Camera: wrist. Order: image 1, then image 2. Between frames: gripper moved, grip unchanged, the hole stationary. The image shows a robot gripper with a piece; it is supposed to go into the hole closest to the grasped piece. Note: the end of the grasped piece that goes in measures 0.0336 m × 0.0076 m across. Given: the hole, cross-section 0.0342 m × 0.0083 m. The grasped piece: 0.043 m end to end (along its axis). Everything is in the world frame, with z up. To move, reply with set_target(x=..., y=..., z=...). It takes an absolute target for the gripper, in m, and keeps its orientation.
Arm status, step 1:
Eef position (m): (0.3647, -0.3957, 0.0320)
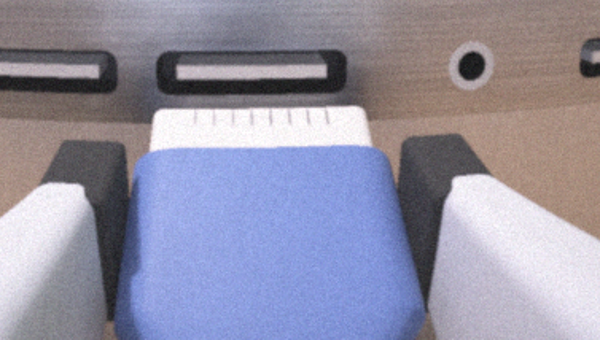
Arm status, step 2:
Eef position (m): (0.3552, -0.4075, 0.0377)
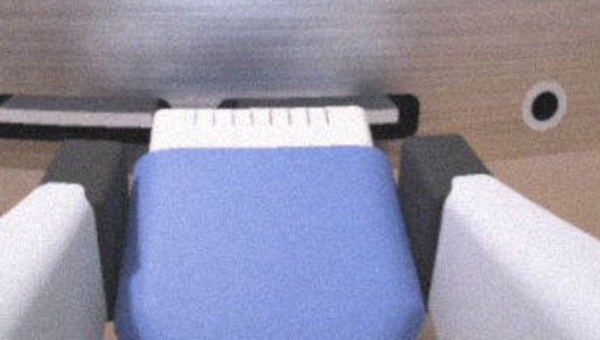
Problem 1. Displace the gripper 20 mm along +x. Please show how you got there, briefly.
Now at (0.3552, -0.4075, 0.0377)
Move by (0.0200, 0.0000, 0.0000)
x: 0.3552 + 0.0200 = 0.3752
y: -0.4075 + 0.0000 = -0.4075
z: 0.0377 + 0.0000 = 0.0377
=> set_target(x=0.3752, y=-0.4075, z=0.0377)
